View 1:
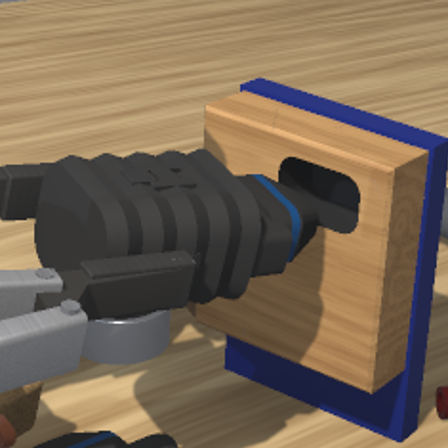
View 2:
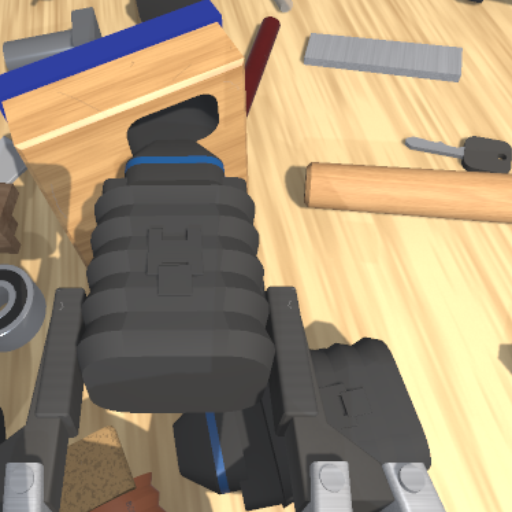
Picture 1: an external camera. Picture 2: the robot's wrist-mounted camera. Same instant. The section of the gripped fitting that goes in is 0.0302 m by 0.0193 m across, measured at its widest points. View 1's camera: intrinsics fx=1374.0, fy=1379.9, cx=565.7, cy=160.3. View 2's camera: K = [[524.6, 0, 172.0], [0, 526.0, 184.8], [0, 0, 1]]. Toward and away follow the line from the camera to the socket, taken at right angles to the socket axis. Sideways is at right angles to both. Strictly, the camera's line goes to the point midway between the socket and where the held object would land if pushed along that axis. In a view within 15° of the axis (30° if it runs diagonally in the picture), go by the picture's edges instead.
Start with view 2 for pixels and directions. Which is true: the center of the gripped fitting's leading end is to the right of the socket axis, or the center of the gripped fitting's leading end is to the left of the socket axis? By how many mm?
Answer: 3.4 mm left

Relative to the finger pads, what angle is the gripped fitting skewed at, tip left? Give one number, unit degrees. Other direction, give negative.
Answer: 0

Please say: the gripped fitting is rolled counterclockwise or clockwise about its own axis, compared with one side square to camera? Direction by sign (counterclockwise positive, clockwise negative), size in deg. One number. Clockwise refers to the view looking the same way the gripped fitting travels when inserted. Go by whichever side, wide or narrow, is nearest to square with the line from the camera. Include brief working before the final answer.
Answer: Across its tip, its midline runs from (150, 151) to (198, 150)
Square to the camera, that would run from (150, 151) to (198, 150)
So it's rolled about 0°
Answer: 0

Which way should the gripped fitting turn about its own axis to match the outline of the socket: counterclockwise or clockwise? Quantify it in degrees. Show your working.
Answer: Across its tip, its midline runs from (150, 151) to (198, 150)
Matched to the socket, that would run from (150, 153) to (198, 148)
So it's rolled about 9° clockwise
Answer: 9 degrees counterclockwise

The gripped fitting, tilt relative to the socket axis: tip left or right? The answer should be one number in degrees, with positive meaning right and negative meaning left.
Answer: +19

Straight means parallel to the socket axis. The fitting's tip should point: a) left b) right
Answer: a

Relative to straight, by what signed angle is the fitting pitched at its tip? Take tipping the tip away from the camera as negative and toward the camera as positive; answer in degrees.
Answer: -11°

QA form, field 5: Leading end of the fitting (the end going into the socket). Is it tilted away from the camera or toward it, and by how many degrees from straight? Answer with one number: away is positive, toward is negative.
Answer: 11°

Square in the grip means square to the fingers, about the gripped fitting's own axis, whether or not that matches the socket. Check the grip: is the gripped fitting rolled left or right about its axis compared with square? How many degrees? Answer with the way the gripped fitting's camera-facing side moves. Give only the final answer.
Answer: 0 degrees

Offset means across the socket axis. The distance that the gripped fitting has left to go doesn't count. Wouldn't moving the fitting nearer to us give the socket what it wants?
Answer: Yes
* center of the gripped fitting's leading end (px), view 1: (304, 214)
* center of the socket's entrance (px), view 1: (318, 195)
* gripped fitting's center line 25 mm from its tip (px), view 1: (234, 221)
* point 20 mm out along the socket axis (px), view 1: (278, 214)
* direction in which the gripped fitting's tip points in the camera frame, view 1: [0.70, -0.05, 0.71]
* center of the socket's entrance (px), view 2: (174, 128)
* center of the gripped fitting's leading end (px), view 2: (174, 150)
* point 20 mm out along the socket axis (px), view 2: (199, 173)
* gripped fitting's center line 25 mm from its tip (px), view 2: (174, 210)
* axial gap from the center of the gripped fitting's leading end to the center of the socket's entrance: 3.5 mm
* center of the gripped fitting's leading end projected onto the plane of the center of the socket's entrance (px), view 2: (170, 143)
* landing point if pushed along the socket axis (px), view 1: (310, 211)

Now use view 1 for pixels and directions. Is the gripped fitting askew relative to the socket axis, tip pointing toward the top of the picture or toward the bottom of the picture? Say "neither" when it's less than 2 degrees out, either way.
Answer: down
